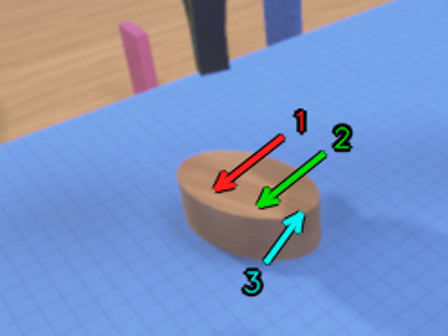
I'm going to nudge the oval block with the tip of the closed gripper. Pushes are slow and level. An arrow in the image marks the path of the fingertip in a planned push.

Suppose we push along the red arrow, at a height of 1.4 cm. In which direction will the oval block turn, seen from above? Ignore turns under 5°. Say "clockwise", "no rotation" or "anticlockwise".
anticlockwise
